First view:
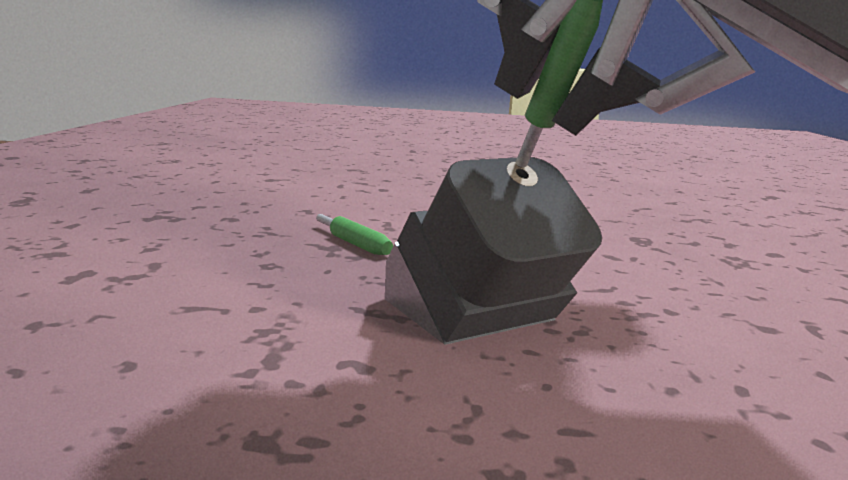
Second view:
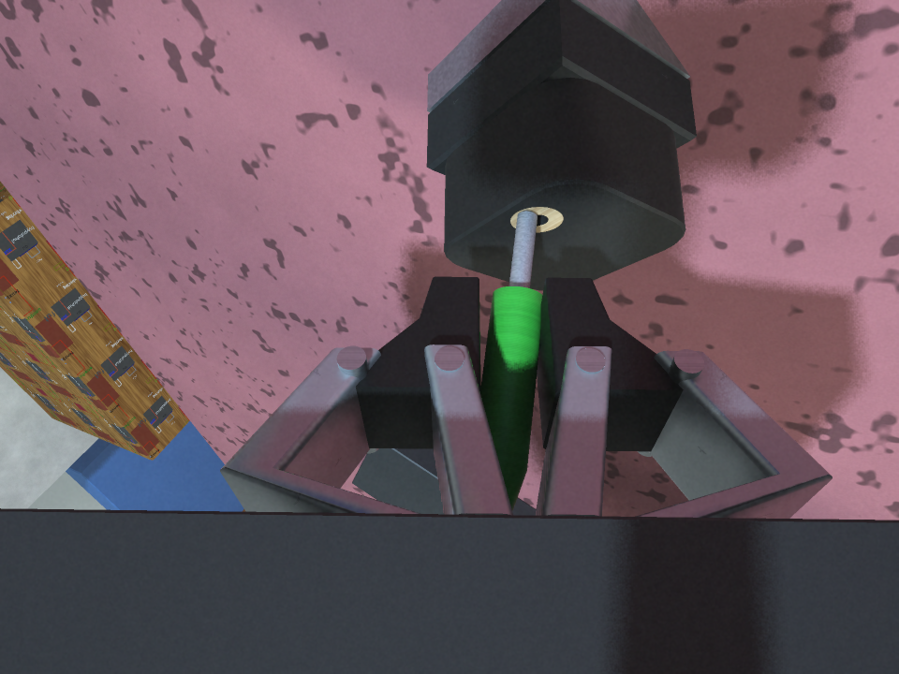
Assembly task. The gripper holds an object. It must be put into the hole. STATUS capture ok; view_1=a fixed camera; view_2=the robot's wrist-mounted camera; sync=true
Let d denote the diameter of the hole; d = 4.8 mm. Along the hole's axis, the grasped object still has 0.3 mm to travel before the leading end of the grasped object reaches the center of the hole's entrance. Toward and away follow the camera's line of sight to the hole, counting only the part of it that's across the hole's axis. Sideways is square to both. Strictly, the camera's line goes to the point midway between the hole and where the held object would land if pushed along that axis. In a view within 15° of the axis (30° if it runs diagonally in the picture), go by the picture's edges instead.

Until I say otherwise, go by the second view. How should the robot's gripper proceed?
Swing the object's back end 7.1° to the right, pivoting on its tip. Move the object 1.7 mm to the right and 3.4 mm further from the camera. Then guide it straight in.
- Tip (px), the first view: (520, 164)
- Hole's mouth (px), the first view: (522, 173)
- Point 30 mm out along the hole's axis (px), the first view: (567, 100)
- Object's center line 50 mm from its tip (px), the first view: (580, 21)
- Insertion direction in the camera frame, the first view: [-0.33, 0.63, 0.70]
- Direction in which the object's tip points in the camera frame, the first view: [-0.23, 0.70, 0.68]
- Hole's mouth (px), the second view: (536, 220)
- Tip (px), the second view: (527, 213)
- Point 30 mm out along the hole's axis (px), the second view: (541, 361)
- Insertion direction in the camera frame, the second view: [0.01, -0.95, 0.32]
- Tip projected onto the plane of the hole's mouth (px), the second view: (527, 212)
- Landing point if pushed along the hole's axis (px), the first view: (520, 165)

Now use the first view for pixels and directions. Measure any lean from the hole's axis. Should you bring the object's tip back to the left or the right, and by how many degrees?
The left, 7.2°

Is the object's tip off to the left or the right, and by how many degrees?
The right, 7.2°

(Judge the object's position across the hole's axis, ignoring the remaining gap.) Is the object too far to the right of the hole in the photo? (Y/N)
N

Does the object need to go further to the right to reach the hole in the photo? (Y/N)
Y
